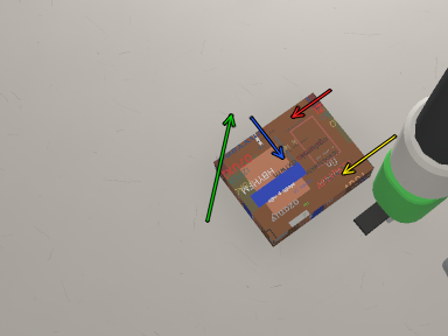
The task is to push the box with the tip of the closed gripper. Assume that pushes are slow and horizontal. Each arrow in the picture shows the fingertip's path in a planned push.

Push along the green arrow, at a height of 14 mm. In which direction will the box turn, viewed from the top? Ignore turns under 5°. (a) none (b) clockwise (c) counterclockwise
b
